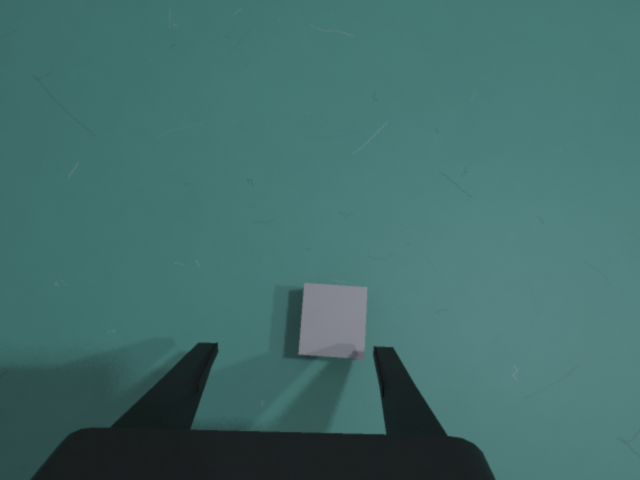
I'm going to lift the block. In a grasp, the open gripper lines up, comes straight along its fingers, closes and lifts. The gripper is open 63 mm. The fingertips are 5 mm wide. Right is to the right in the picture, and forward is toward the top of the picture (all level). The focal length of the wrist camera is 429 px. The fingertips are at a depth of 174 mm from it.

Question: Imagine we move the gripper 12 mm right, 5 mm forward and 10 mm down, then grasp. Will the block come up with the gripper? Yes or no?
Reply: No

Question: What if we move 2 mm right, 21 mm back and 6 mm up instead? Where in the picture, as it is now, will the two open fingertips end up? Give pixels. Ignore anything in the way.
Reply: (216, 403) and (381, 407)
